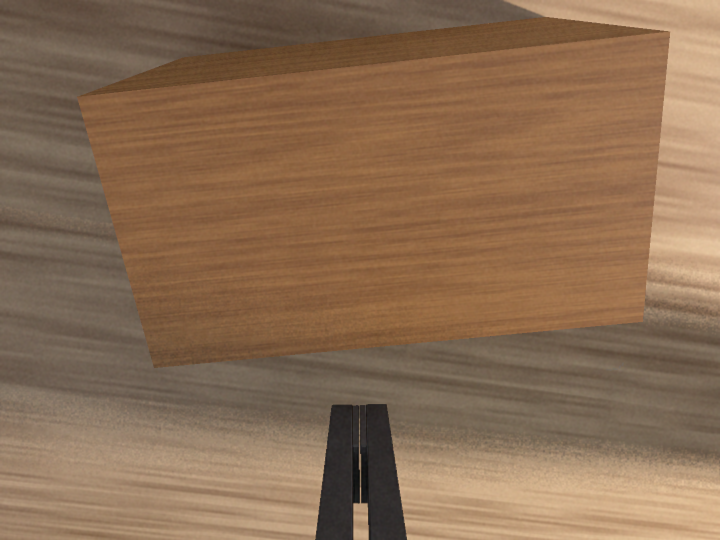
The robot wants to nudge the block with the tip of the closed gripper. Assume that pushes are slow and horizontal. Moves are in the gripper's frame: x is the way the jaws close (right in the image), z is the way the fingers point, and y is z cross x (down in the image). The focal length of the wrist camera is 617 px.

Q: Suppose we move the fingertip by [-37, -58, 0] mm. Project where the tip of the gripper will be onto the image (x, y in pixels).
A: [201, 235]

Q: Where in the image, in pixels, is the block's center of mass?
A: [376, 168]

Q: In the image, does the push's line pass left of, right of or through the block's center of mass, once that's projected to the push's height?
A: Left of it

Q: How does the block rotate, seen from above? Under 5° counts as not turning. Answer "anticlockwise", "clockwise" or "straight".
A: clockwise
